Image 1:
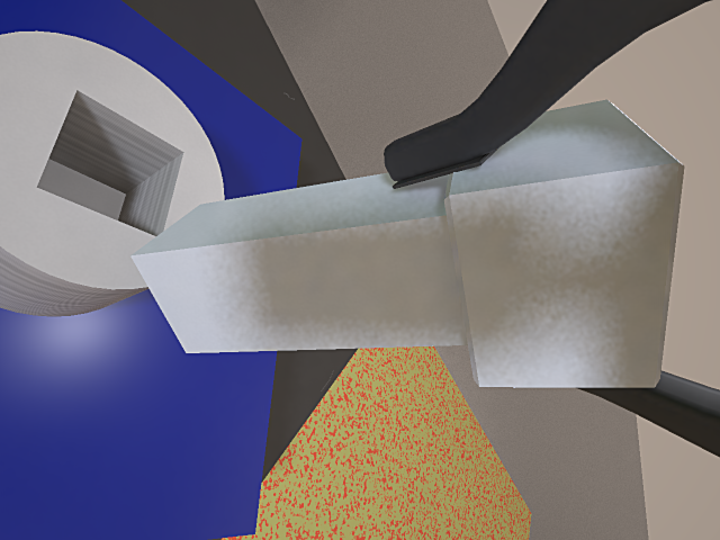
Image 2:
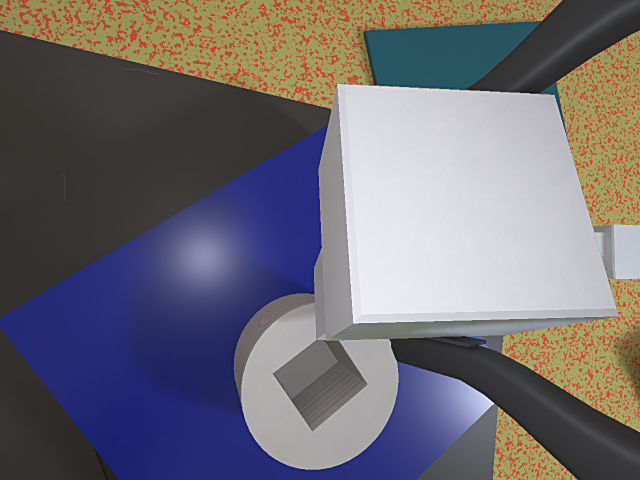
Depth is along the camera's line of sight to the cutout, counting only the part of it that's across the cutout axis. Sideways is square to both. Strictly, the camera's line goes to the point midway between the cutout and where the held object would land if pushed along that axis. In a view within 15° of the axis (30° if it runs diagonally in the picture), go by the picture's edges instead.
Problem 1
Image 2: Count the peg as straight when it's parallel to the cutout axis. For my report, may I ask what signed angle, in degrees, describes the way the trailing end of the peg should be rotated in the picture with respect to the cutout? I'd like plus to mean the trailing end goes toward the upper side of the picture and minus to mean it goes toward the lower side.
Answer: -17°

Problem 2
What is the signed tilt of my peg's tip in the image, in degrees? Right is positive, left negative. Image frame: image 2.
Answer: 10°

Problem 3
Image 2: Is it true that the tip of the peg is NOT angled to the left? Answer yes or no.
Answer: yes

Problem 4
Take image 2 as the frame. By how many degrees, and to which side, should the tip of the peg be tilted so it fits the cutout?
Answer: 10° to the left

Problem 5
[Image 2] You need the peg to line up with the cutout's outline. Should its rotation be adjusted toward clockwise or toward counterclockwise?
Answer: It should be adjusted toward counterclockwise.

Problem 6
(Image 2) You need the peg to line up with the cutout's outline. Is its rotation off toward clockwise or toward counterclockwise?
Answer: It's off toward clockwise.

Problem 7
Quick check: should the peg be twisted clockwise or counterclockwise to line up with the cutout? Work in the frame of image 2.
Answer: counterclockwise

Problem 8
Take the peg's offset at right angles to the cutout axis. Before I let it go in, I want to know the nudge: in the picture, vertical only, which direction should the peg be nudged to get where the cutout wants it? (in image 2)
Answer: Down

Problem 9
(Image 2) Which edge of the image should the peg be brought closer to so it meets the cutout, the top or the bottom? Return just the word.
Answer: bottom

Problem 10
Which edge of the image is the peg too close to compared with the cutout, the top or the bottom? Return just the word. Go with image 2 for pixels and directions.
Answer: top

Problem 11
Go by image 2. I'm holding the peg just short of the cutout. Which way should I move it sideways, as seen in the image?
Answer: Left.

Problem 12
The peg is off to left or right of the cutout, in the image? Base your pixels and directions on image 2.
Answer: Right
